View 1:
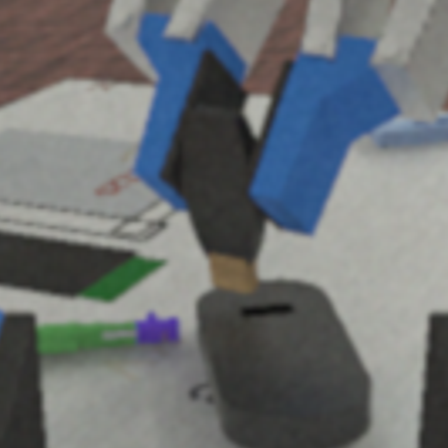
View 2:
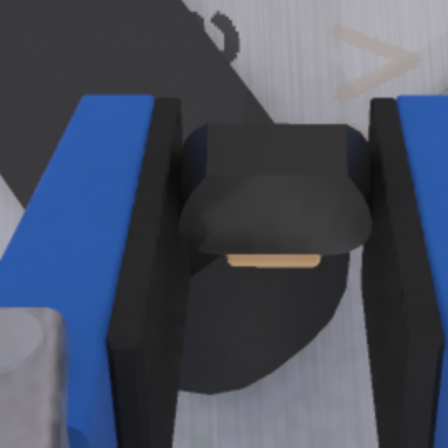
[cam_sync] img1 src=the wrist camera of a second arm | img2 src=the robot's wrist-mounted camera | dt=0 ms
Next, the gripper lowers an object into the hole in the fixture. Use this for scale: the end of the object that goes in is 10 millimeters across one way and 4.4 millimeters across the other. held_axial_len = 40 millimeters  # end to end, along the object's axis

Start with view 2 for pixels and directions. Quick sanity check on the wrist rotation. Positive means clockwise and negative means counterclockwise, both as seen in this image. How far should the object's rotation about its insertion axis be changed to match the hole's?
-37°
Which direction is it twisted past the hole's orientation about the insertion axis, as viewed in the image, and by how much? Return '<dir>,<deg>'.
clockwise,37
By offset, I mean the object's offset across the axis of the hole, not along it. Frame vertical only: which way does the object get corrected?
Toward the top
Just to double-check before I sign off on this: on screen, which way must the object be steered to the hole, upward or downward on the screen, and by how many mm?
Upward, 1.1 mm
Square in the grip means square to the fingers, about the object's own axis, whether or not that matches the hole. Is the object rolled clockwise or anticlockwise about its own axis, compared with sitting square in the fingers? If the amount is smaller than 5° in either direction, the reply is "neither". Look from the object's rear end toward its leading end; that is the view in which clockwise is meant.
neither
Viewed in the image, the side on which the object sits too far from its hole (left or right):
Right
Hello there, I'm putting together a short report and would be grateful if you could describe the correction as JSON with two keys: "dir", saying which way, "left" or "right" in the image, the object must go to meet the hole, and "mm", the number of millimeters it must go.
{"dir": "left", "mm": 8.1}
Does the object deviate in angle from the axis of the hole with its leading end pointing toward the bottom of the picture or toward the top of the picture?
Down
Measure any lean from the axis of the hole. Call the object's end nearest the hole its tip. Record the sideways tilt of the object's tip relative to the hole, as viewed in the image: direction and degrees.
Right, 2°
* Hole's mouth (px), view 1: (267, 310)
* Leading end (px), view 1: (235, 284)
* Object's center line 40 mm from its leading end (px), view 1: (216, 112)
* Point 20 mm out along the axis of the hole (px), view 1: (264, 220)
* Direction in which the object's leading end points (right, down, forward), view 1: [0.09, 0.86, 0.50]
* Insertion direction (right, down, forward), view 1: [0.04, 0.93, 0.37]
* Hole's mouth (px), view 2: (201, 238)
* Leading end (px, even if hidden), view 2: (273, 247)
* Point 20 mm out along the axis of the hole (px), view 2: (193, 232)
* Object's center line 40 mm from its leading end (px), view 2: (277, 149)
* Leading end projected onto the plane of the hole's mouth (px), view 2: (272, 247)
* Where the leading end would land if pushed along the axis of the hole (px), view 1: (235, 301)
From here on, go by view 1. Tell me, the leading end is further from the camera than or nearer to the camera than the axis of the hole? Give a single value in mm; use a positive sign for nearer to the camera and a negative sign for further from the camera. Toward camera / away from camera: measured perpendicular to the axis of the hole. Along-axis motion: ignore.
-4.9
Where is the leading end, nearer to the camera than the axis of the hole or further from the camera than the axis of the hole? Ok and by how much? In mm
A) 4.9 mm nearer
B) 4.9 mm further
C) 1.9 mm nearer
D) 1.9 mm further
B
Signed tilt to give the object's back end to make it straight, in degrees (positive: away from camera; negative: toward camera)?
+9°
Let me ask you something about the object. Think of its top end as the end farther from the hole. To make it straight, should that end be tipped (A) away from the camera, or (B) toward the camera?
A
